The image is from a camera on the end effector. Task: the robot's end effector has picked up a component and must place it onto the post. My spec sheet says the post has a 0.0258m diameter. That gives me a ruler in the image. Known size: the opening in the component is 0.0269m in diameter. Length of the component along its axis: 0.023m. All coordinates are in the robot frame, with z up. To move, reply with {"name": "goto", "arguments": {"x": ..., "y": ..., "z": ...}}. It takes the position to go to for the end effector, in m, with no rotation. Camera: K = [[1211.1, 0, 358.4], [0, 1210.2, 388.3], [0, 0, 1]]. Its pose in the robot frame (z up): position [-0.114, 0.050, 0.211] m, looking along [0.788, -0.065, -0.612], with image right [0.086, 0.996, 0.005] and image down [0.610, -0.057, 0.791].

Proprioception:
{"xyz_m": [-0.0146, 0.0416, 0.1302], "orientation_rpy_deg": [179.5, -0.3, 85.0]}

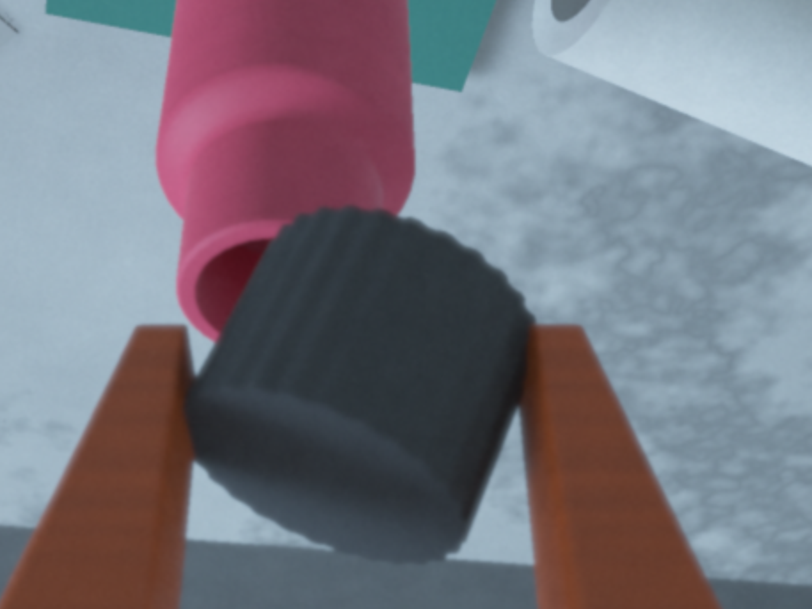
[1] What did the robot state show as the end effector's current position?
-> [-0.0146, 0.0416, 0.1302]
